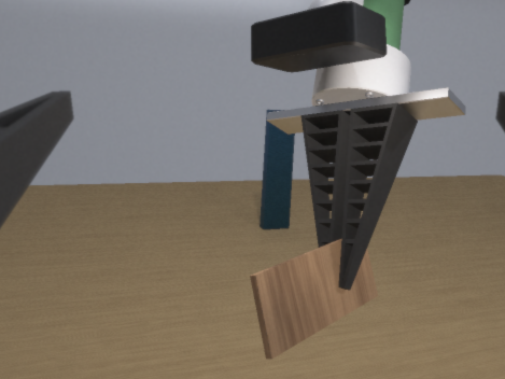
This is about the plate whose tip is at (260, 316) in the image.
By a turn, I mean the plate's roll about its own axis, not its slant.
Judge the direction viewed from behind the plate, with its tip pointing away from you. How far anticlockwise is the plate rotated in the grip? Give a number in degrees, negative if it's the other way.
-7
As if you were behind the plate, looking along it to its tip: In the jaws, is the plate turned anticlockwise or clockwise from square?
Clockwise
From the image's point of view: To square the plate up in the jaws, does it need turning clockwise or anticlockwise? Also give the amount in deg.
7° clockwise
